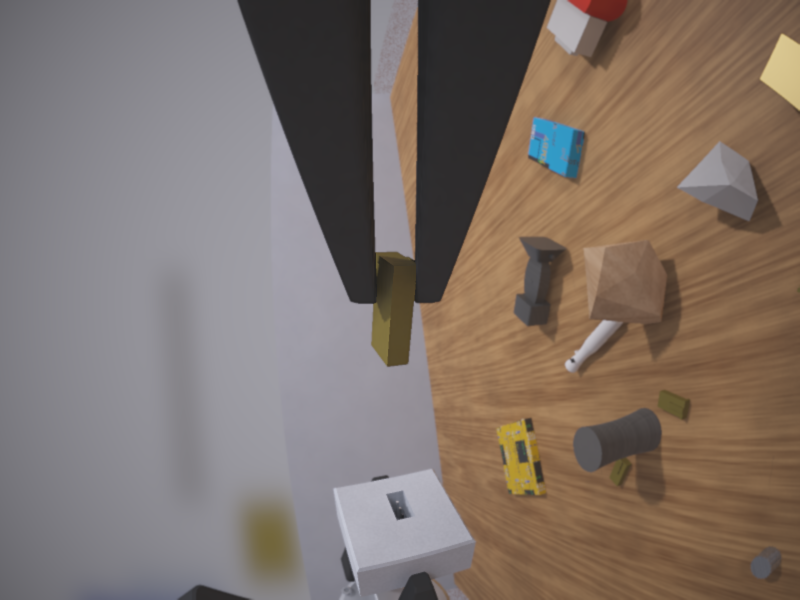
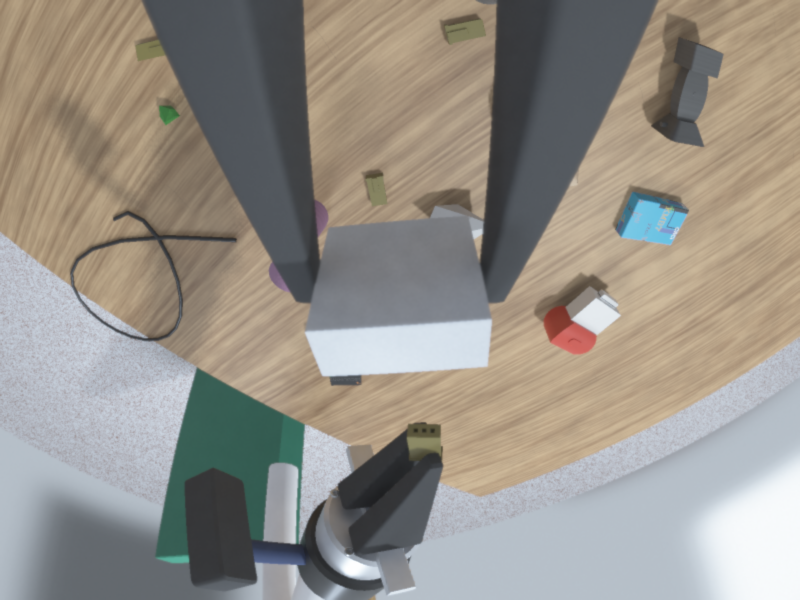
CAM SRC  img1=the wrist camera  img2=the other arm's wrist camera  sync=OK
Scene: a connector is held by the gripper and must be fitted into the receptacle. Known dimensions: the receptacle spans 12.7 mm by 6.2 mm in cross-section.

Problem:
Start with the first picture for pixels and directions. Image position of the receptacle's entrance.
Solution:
(400, 504)

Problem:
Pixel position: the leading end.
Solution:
(388, 355)

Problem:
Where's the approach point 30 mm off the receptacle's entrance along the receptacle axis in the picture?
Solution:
(399, 436)

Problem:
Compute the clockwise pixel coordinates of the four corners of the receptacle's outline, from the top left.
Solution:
(385, 494), (403, 490), (415, 516), (396, 520)

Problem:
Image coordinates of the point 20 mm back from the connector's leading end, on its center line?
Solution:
(394, 278)

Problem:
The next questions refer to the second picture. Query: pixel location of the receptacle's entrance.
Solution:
(419, 309)

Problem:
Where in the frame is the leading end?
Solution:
(424, 430)

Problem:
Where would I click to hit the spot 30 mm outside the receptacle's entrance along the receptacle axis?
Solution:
(425, 378)

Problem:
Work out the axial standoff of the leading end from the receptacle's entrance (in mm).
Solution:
57.9 mm

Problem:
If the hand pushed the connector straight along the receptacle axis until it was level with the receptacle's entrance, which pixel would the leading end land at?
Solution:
(411, 320)

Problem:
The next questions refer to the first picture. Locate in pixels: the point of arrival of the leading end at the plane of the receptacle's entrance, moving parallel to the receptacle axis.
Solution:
(392, 511)

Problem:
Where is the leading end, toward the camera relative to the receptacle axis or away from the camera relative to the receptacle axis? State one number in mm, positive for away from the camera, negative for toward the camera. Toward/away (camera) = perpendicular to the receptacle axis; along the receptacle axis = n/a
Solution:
-2.9

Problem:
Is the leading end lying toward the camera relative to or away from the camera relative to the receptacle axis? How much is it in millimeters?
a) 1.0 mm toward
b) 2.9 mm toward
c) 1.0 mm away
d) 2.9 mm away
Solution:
b

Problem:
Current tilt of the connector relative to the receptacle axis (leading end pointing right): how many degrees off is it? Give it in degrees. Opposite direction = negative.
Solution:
-4.3

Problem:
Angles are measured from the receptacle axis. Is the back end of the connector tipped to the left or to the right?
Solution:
right

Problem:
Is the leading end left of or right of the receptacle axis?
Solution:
Left

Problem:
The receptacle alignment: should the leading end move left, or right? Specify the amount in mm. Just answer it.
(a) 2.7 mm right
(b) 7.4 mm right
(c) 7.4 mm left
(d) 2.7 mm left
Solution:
a

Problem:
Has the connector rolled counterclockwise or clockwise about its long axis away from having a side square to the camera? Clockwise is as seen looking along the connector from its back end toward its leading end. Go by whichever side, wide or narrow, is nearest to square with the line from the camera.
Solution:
Counterclockwise

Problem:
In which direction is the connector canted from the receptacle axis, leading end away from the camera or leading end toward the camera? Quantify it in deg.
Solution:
Toward, 0.5°

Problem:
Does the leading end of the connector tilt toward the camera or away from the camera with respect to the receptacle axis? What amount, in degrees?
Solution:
Toward, 0.5°

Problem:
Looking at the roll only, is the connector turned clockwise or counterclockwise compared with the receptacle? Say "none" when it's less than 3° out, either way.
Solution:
Counterclockwise

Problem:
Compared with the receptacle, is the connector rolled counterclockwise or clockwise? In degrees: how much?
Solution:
Counterclockwise, 4.6°

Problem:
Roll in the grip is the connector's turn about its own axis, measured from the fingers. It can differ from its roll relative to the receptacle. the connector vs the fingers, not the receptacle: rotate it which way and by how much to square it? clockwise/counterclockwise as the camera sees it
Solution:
clockwise, 21.2°

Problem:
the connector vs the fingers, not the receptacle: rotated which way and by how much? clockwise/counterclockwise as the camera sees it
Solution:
counterclockwise, 21.2°
